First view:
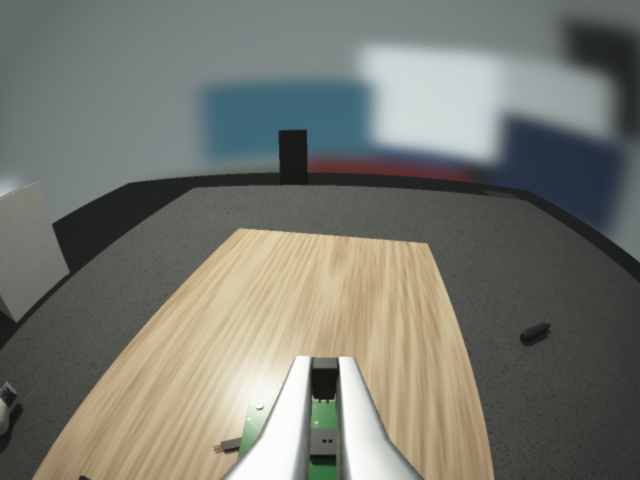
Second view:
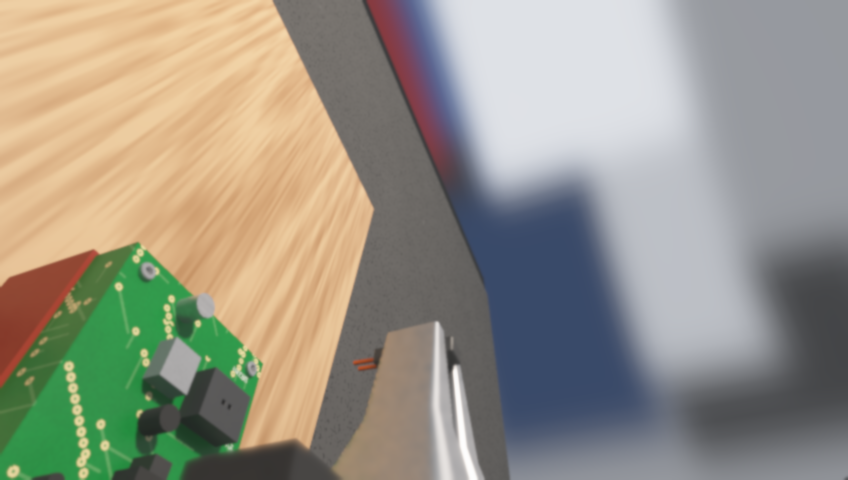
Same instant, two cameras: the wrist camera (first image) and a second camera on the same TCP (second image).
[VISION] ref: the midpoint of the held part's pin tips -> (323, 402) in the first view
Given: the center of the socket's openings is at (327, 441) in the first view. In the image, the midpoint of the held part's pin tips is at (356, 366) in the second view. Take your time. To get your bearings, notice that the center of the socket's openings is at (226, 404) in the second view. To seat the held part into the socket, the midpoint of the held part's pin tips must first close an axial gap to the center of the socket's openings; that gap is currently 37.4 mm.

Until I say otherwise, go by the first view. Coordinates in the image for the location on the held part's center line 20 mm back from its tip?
(324, 372)

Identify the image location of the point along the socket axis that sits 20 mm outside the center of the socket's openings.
(329, 425)

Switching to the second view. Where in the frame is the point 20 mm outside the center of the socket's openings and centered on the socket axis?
(295, 389)

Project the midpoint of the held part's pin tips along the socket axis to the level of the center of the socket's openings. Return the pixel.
(222, 396)

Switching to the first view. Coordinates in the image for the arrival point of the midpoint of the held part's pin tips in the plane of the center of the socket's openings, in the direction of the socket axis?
(322, 438)

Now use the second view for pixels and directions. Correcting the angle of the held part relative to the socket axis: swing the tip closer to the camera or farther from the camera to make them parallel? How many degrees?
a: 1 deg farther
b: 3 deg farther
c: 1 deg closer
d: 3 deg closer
d

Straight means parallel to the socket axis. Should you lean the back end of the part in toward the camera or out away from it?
away

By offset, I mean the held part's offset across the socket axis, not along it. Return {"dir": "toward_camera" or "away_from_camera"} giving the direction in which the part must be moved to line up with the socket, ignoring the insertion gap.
{"dir": "away_from_camera"}

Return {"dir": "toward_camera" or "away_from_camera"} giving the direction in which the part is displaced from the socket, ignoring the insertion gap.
{"dir": "toward_camera"}

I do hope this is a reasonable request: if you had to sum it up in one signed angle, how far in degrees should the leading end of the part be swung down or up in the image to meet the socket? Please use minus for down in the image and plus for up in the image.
-3°

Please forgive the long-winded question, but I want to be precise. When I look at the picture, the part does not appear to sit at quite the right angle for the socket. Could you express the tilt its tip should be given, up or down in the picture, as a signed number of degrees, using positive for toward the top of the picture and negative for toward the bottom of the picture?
-3°

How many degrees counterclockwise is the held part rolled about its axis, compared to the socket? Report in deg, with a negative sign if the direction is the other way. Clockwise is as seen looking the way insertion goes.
0
